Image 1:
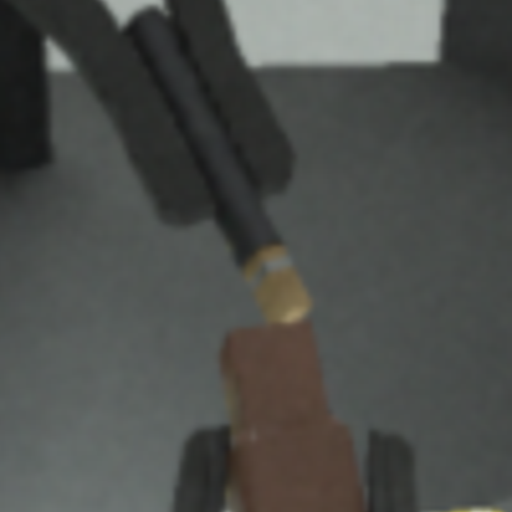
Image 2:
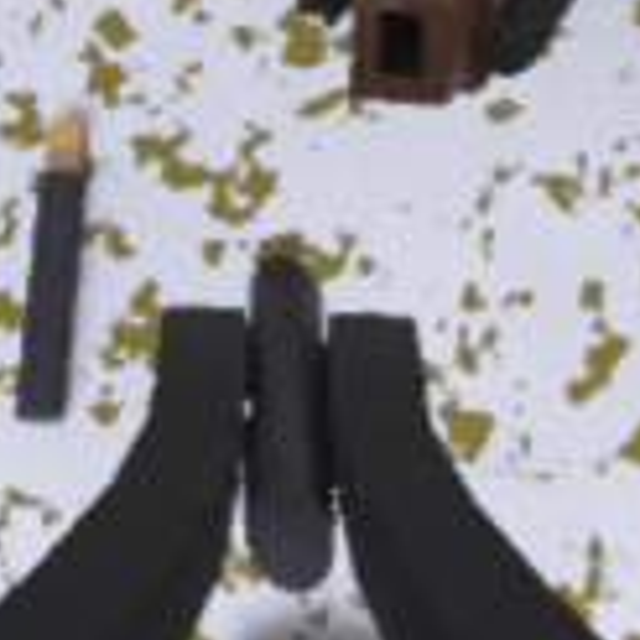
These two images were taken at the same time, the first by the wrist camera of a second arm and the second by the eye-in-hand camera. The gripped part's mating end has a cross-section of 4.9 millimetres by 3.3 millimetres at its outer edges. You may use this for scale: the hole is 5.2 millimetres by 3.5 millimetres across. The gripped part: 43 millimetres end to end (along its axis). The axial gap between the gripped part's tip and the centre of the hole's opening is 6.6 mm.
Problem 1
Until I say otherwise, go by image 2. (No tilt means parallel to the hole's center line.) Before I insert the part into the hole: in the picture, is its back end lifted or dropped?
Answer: Dropped

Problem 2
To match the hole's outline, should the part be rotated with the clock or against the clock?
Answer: with

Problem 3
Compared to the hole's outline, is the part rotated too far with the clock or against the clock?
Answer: against

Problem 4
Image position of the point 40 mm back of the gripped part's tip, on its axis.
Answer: (289, 512)

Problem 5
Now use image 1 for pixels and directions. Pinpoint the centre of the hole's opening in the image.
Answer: (263, 339)

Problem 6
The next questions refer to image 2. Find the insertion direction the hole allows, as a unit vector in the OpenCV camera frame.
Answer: [0.32, -0.22, 0.92]

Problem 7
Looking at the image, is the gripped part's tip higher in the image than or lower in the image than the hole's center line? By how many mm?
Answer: Lower, 16.5 mm

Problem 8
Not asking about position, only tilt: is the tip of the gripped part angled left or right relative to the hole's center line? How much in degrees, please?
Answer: Left, 15°

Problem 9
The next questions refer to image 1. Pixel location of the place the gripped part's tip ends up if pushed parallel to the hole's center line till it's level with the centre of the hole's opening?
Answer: (303, 373)

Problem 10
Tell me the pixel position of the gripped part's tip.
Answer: (292, 318)

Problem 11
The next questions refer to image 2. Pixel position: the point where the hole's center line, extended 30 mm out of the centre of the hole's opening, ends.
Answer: (309, 139)

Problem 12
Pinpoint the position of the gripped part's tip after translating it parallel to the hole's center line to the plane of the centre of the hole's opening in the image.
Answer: (306, 237)

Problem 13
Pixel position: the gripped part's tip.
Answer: (285, 262)

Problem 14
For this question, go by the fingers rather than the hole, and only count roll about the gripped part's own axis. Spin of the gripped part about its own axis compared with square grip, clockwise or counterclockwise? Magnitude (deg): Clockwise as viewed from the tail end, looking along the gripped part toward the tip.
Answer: Counterclockwise, 18°

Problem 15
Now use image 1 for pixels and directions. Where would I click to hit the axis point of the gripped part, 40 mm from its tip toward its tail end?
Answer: (153, 44)

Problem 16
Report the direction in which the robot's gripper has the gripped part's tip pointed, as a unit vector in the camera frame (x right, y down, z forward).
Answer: [0.45, 0.84, -0.29]

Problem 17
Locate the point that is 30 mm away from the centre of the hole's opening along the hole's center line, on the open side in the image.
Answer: (212, 70)

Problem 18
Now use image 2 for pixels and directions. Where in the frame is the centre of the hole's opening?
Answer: (401, 44)
